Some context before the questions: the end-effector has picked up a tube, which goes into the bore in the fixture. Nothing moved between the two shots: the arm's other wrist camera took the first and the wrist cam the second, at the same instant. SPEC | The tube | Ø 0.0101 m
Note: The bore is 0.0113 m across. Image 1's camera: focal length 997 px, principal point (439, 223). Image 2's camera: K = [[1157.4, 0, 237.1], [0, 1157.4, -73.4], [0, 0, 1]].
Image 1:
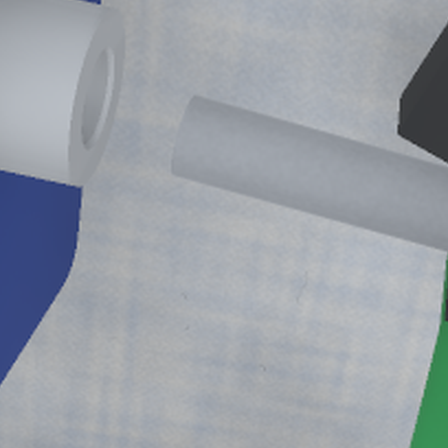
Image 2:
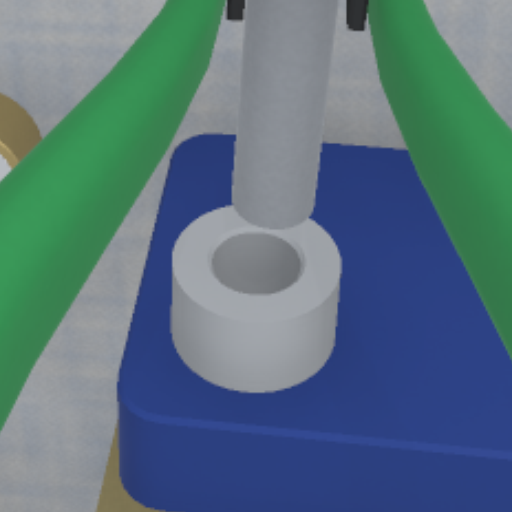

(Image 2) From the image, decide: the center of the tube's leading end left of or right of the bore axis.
right
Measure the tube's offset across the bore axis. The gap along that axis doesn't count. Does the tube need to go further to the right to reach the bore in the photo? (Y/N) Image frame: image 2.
N
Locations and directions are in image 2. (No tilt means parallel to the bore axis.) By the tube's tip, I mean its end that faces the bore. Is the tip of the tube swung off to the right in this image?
No.
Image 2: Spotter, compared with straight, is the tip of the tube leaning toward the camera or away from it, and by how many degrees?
Away from the camera, 3°
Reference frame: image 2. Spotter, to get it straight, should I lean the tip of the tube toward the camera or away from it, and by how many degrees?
Toward the camera, 3°
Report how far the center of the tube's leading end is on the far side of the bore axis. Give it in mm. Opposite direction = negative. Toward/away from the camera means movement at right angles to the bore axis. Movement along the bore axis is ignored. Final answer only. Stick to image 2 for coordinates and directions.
-1.2
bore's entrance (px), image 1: (98, 98)
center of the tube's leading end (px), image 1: (185, 135)
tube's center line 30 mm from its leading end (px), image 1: (426, 203)
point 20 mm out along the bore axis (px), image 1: (266, 136)
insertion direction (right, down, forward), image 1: [-0.97, -0.22, -0.12]
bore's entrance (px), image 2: (256, 259)
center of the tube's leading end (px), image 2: (272, 199)
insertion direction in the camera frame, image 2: [-0.03, 0.90, 0.44]
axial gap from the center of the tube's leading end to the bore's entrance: 10.7 mm
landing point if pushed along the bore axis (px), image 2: (269, 266)
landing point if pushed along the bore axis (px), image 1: (94, 115)
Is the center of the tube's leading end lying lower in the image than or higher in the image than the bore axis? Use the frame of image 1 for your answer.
lower
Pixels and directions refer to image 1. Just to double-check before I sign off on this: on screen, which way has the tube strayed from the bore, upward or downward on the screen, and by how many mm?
Downward, 2.0 mm
